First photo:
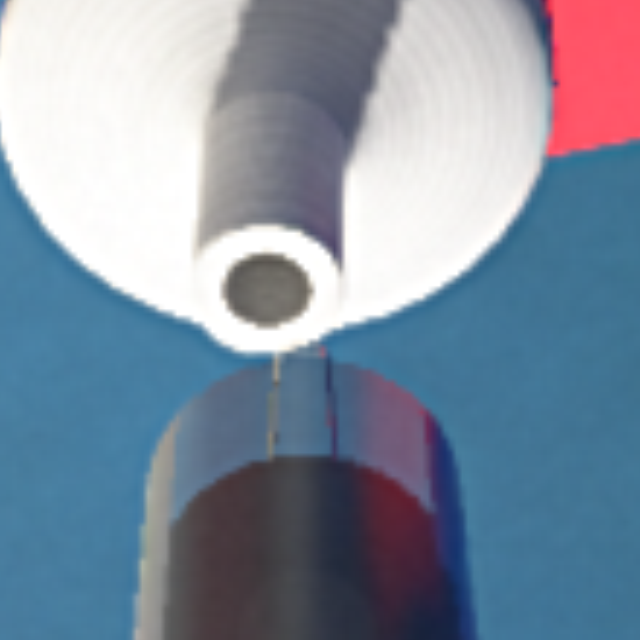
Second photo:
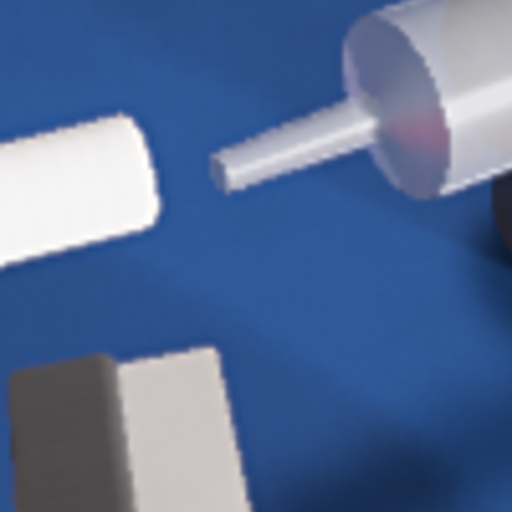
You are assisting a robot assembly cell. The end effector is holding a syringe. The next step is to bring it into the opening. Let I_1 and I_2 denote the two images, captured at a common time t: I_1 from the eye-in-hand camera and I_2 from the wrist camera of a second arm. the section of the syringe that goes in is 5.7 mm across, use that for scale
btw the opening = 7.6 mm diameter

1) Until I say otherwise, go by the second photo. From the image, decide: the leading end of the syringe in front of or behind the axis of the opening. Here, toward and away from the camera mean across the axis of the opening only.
Behind
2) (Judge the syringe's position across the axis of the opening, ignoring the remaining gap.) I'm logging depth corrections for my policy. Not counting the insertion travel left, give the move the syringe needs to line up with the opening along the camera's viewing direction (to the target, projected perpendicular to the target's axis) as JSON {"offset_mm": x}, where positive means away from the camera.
{"offset_mm": -1.6}
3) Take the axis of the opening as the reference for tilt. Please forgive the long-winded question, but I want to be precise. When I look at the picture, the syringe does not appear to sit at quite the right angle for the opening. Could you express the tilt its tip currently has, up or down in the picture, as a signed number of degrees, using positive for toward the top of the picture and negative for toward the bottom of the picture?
-6°
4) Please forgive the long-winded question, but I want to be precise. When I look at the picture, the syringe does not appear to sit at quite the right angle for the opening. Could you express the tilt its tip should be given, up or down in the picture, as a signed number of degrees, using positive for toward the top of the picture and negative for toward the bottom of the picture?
+6°
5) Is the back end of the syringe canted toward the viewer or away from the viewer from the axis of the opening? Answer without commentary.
Away
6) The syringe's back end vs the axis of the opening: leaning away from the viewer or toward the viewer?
Away
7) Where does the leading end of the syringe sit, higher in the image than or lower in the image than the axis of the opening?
Lower
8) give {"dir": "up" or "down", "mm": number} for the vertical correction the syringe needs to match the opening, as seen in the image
{"dir": "up", "mm": 2.7}
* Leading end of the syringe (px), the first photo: (302, 363)
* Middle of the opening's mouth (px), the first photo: (267, 290)
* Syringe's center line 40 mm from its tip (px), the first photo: (306, 605)
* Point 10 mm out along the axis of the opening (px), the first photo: (264, 357)
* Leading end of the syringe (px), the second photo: (218, 173)
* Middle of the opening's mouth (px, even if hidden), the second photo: (137, 169)
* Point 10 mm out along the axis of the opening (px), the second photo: (219, 149)
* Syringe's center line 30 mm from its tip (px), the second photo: (438, 92)
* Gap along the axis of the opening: 9.6 mm
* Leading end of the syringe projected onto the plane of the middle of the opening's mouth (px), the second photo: (140, 193)
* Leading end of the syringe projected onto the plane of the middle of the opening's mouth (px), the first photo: (304, 298)
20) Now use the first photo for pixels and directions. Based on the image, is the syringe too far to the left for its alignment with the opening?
No
